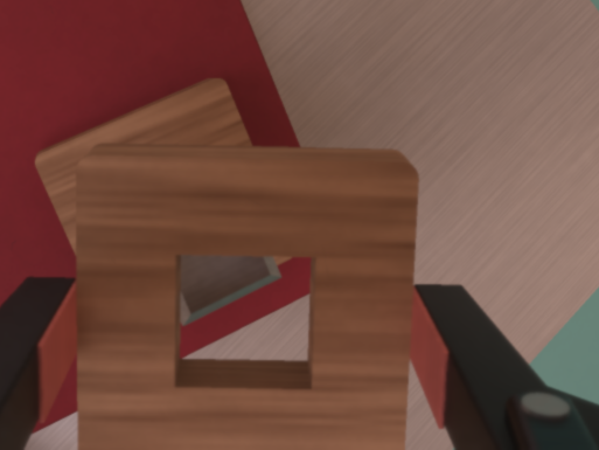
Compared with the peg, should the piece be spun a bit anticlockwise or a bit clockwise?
anticlockwise
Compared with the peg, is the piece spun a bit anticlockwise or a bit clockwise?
clockwise
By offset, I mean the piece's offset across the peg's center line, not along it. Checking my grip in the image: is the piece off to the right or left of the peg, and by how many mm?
Right, 1.4 mm
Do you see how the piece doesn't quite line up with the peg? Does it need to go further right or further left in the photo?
It needs to go further left.
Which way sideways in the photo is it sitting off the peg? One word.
right
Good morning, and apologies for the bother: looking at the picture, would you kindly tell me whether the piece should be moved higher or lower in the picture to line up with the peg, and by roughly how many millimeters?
Higher, by 3.4 mm
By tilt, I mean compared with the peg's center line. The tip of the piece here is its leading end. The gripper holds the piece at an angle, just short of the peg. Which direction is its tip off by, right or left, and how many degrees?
Right, 13 degrees
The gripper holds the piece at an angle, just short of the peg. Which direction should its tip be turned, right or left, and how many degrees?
Left, 13 degrees
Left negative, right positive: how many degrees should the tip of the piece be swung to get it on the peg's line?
-13°
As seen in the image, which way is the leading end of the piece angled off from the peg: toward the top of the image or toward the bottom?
top
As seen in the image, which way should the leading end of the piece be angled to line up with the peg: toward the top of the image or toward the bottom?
bottom
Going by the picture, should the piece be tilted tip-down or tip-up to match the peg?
tip-down
